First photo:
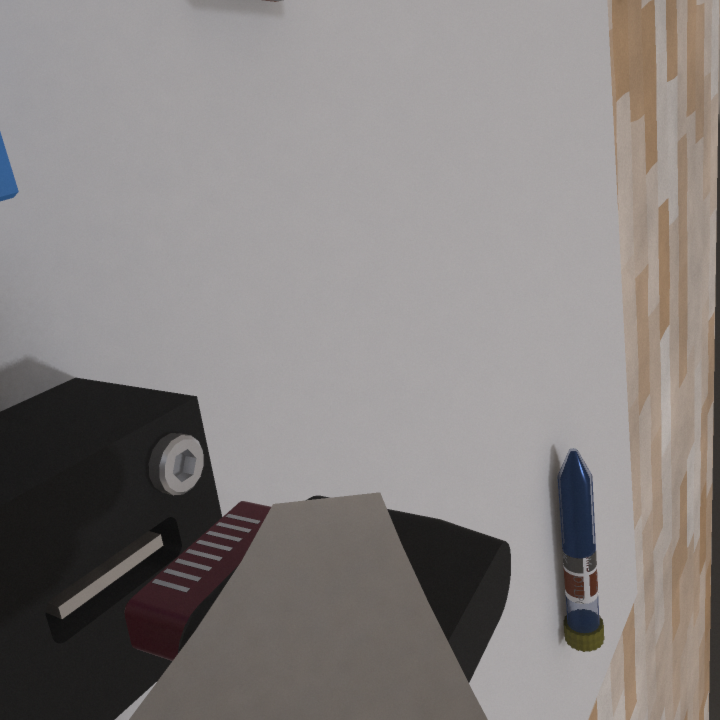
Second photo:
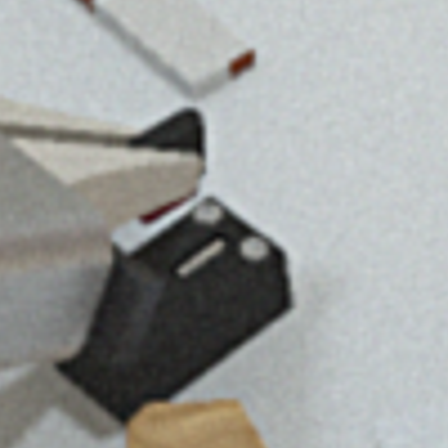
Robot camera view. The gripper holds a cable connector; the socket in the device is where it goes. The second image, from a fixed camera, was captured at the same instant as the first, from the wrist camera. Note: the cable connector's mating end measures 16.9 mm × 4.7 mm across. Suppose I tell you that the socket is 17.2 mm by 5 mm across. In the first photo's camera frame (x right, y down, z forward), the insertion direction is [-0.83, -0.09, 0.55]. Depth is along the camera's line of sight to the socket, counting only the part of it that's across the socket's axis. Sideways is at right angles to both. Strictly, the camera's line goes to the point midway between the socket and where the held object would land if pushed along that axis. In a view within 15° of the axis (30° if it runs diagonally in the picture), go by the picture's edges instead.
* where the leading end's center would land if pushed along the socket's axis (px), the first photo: (83, 533)
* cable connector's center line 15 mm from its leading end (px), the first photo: (345, 608)

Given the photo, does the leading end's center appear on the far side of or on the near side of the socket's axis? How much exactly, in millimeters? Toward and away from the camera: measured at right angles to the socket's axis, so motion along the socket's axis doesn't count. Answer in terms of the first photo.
6.5 mm to the near side

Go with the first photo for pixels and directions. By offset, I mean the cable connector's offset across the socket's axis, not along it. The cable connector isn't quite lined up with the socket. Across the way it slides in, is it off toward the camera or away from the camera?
toward
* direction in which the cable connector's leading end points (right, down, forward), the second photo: [-0.08, 0.73, 0.68]

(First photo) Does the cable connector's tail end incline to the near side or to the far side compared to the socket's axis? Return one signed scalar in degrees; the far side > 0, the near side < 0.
+6

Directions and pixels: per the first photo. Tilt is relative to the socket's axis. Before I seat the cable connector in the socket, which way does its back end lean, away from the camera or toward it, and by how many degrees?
Away from the camera, by 6 degrees.
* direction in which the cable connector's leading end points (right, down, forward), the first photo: [-0.89, -0.10, 0.45]

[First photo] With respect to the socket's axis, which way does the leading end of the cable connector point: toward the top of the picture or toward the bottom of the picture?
down

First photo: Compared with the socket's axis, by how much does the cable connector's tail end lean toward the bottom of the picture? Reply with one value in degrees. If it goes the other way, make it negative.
-2
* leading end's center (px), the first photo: (192, 567)
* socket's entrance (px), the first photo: (119, 576)
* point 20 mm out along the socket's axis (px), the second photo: (190, 199)
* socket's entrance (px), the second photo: (200, 255)
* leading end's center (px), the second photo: (167, 206)
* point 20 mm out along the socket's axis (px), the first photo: (272, 629)
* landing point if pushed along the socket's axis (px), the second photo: (174, 247)
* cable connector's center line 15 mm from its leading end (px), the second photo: (166, 161)

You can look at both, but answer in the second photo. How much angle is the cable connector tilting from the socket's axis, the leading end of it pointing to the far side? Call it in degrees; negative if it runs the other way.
-1
